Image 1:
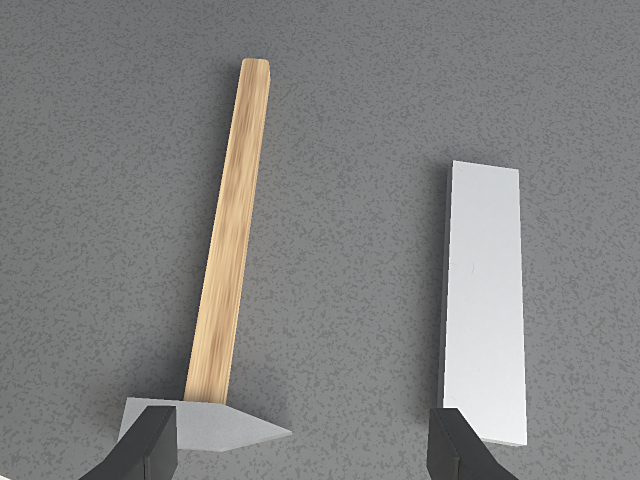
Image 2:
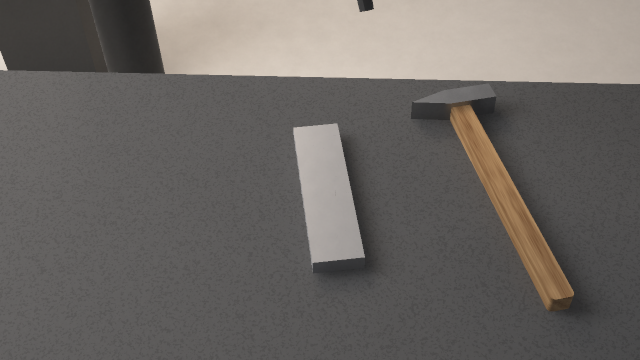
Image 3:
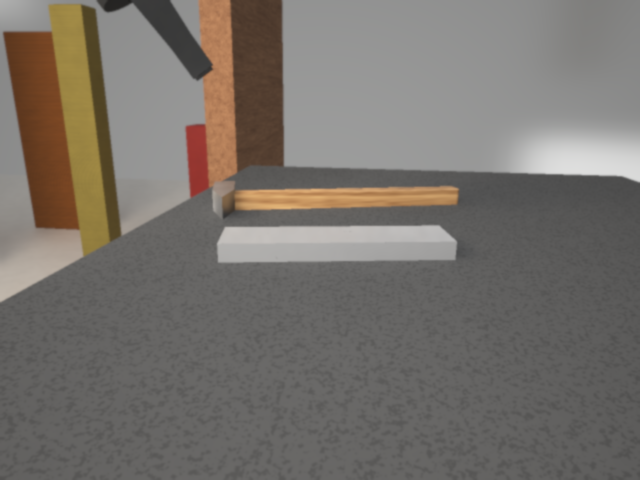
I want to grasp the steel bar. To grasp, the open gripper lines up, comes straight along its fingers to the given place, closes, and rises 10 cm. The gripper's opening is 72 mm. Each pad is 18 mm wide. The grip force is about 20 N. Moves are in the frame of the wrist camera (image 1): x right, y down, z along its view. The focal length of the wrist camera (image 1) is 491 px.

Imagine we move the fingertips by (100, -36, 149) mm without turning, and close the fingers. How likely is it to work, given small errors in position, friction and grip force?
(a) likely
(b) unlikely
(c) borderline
a

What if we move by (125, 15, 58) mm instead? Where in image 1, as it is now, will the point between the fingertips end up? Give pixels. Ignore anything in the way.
(616, 416)

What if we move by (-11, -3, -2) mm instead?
(265, 428)

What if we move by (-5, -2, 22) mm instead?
(291, 403)

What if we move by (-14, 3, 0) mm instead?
(253, 447)

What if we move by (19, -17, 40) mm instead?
(359, 346)
